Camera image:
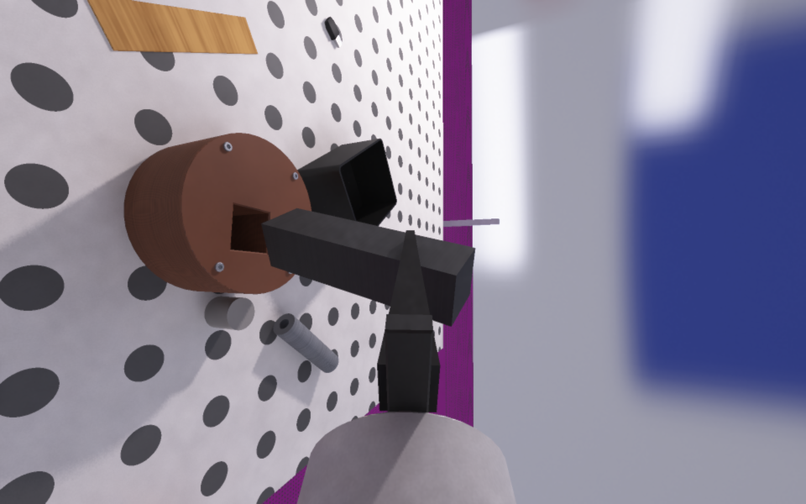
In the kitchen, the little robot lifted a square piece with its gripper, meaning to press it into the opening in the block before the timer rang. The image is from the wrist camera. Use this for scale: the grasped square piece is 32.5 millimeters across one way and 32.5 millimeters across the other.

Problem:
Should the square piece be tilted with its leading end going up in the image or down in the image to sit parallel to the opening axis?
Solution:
down
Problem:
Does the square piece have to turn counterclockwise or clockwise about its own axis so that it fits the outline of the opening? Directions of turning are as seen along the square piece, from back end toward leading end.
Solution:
clockwise
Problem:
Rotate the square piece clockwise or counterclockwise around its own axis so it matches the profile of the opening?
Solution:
clockwise
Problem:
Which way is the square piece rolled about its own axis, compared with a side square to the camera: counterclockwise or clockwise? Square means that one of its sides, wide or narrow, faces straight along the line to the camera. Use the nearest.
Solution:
counterclockwise
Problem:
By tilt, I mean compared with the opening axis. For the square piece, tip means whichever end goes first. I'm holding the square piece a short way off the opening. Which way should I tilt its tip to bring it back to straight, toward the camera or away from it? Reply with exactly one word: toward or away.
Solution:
toward
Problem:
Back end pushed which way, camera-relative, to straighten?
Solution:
Away from the camera.
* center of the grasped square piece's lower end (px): (284, 236)
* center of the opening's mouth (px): (251, 230)
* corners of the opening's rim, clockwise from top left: (234, 204), (269, 213), (267, 253), (231, 249)
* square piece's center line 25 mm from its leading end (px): (310, 243)
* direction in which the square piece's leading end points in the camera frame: [-0.89, -0.22, 0.41]
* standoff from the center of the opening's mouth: 31.3 mm
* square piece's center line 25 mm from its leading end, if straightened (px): (312, 235)
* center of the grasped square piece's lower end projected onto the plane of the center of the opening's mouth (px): (252, 237)
